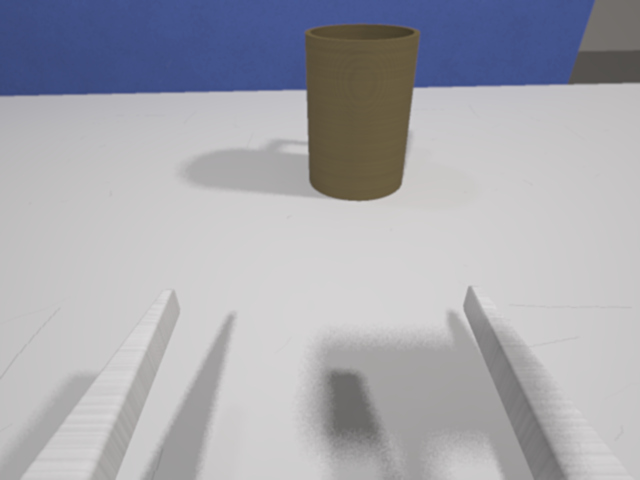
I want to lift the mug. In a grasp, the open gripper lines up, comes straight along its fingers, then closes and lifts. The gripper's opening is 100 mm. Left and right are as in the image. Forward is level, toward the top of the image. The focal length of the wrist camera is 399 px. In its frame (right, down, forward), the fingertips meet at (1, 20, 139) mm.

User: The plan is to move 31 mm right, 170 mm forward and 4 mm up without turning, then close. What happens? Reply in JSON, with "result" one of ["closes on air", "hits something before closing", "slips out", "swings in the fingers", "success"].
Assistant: {"result": "success"}

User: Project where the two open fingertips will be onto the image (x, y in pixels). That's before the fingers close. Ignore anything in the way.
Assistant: (292, 121) and (437, 119)

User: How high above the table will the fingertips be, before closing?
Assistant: 50 mm
